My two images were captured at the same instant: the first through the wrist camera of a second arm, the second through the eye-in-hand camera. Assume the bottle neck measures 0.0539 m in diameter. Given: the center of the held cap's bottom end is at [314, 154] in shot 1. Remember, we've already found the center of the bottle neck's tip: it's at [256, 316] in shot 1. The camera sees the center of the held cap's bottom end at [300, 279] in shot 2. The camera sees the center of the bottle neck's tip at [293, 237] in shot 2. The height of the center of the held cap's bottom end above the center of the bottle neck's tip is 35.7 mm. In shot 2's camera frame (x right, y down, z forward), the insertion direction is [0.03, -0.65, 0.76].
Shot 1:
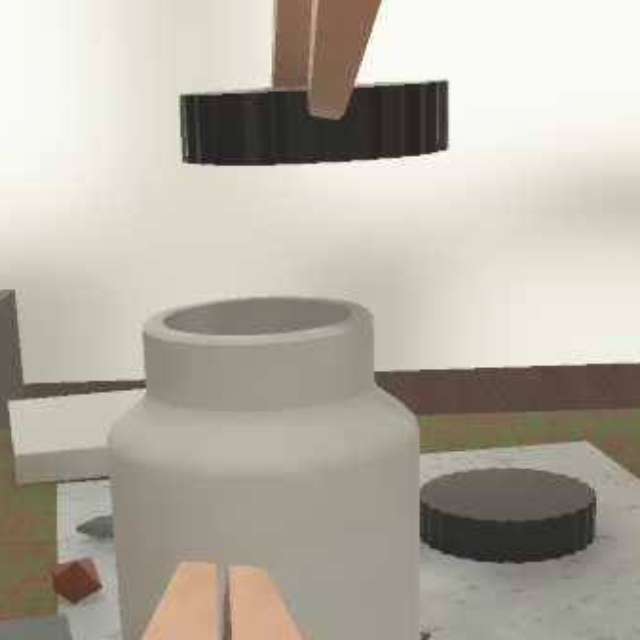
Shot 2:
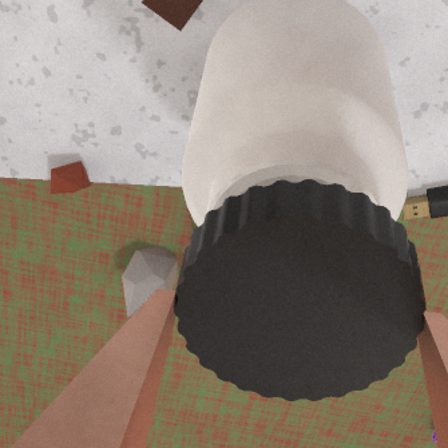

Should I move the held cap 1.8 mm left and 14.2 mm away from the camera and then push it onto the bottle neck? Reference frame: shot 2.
Yes. It's already straight, so go ahead.
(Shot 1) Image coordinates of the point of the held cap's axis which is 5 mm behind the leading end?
[313, 131]
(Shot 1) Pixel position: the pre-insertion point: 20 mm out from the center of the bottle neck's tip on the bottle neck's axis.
[253, 229]
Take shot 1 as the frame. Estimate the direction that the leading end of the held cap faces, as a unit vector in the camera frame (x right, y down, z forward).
[0.05, 0.95, 0.30]
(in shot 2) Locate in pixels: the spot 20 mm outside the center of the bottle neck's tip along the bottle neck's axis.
[293, 280]
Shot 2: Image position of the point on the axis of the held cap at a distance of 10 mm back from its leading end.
[299, 305]
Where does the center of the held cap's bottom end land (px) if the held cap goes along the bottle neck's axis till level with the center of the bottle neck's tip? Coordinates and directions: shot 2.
[300, 198]
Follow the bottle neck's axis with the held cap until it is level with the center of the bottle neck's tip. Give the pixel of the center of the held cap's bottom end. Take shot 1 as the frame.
[318, 312]
